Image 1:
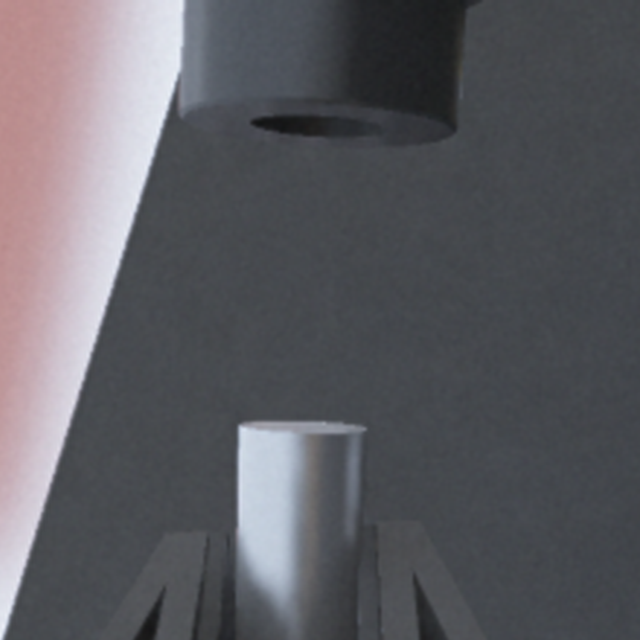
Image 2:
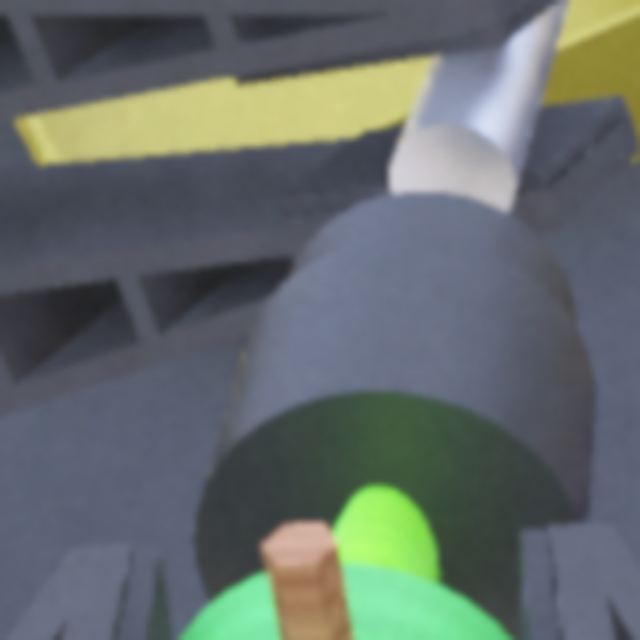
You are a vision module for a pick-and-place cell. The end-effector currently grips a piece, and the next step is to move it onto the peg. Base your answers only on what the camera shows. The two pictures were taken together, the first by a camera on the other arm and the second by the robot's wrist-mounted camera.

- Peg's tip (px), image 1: (303, 427)
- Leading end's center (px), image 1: (318, 126)
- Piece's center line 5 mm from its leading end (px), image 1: (322, 55)
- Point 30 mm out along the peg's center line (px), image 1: (315, 7)
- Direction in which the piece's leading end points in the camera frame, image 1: [-0.06, 0.98, 0.19]
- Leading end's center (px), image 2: (430, 323)
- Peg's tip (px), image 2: (452, 182)
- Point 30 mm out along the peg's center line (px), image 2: (384, 382)
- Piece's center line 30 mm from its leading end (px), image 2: (385, 574)
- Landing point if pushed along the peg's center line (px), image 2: (475, 181)
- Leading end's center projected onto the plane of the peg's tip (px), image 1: (309, 425)
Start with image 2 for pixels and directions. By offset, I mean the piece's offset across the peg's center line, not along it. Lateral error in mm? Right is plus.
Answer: 1.7 mm
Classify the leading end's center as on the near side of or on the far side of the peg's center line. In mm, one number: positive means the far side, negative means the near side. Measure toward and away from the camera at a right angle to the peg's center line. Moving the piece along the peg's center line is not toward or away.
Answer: -0.7
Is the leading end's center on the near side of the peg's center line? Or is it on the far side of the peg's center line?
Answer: Near side
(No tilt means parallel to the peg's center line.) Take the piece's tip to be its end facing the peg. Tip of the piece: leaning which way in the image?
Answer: Left
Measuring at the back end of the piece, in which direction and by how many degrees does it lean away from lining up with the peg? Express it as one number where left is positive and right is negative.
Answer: -4°
